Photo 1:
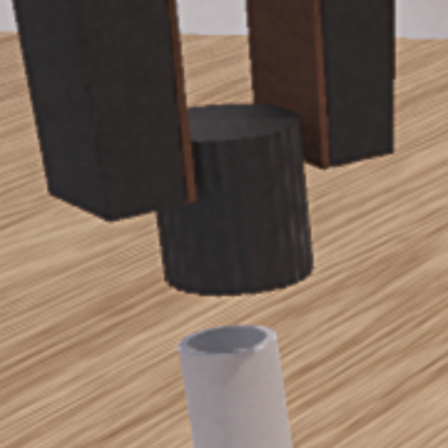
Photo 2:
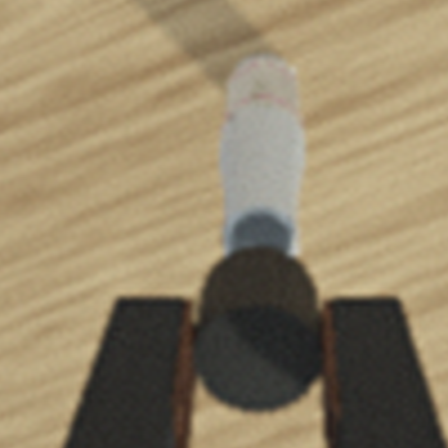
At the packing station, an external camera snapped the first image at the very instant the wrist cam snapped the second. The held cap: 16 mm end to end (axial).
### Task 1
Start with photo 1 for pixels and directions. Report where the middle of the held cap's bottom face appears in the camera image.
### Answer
(239, 272)

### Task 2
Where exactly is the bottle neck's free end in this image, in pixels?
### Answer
(227, 339)

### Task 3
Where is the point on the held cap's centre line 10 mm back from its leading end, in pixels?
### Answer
(229, 180)

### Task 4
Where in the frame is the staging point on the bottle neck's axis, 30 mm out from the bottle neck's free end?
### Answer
(186, 62)

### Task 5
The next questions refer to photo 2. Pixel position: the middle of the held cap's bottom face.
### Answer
(258, 297)

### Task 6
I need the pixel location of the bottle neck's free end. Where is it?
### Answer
(260, 241)

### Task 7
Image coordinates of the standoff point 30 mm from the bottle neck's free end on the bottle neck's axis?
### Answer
(258, 341)

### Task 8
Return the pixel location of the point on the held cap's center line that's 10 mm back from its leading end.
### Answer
(258, 335)

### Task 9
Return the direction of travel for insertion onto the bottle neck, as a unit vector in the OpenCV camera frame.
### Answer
[0.00, -0.28, 0.96]

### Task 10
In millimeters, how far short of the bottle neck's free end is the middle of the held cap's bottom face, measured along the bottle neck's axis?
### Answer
8.4 mm

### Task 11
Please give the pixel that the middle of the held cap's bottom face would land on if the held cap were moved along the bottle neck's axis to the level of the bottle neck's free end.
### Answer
(259, 272)

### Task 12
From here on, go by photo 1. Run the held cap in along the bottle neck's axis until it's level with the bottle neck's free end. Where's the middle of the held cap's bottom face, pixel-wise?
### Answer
(250, 347)

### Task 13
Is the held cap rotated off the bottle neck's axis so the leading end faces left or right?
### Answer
left

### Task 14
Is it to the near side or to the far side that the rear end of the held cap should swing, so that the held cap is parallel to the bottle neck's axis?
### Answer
far side

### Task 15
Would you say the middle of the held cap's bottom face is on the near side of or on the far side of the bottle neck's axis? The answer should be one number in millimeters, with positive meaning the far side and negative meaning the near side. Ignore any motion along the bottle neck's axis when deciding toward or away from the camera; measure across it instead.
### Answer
-4.1
